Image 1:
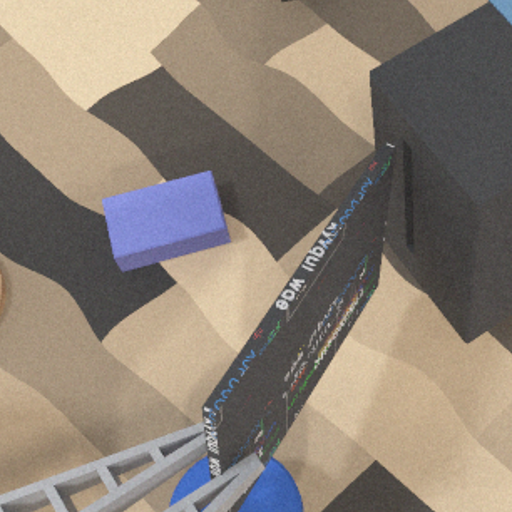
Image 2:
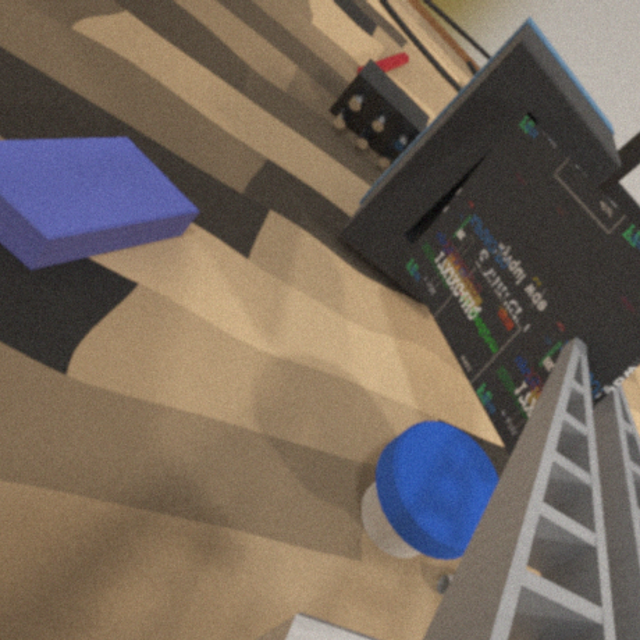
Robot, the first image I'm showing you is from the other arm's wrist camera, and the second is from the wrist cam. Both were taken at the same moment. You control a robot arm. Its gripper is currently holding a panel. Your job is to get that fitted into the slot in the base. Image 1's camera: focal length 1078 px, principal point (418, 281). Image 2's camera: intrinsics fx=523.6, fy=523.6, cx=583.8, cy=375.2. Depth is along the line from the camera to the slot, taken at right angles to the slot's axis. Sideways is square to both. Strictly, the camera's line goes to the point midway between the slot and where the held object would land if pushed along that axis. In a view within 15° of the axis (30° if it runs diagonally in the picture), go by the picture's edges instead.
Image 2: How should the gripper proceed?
Tilt the panel's tail end 32 degrees left, pivoting on its leading end. Twist it 2 degrees clockwise, as seen from its tail end. Then guide it straight in.
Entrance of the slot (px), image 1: (408, 202)
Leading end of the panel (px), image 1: (381, 219)
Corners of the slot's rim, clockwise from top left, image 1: (402, 137), (411, 149), (414, 256), (406, 246)
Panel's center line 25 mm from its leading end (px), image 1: (342, 278)
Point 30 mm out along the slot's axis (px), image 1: (325, 254)
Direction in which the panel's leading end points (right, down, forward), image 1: [0.42, -0.71, 0.56]
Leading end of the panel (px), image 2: (462, 192)
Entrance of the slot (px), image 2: (466, 182)
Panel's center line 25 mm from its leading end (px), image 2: (493, 234)
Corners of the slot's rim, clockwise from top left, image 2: (402, 236), (529, 111), (538, 122), (411, 244)
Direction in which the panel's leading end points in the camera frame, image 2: [-0.50, -0.71, 0.50]
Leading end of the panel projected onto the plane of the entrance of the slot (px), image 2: (466, 182)
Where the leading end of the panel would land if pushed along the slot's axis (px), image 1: (408, 202)
